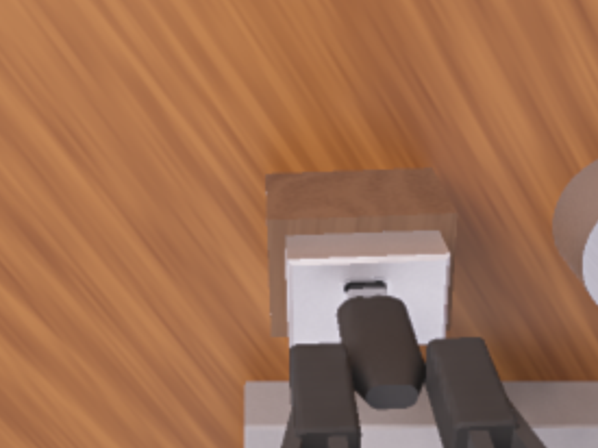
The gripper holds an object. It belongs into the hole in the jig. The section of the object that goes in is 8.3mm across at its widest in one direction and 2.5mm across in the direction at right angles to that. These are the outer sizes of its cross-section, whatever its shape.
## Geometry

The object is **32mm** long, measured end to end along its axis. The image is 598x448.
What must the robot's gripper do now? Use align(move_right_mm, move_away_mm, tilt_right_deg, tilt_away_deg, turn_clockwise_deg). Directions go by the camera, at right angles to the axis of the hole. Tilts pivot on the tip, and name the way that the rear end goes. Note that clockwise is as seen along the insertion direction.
align(0.0, -0.2, 0, 0, 0)
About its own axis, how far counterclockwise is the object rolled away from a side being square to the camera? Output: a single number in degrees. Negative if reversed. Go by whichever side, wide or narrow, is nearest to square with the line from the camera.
-13
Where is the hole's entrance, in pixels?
(365, 287)
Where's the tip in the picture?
(366, 293)
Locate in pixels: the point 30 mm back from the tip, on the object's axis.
(389, 388)
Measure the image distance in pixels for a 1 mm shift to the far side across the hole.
4.3
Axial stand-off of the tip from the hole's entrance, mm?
1.8 mm
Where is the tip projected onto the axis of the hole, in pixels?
(366, 292)
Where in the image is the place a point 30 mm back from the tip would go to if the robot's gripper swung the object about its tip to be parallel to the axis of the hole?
(391, 388)
